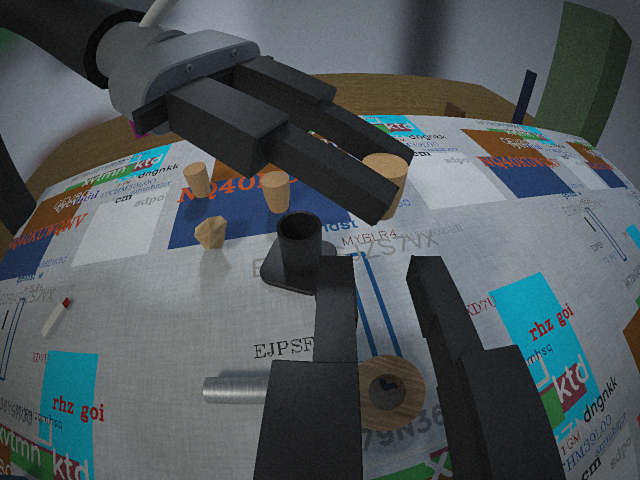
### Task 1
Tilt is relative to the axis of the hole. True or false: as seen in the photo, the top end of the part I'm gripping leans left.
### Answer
True

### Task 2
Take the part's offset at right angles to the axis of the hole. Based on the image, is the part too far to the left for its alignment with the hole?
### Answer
No

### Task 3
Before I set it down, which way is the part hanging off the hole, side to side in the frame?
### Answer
Right
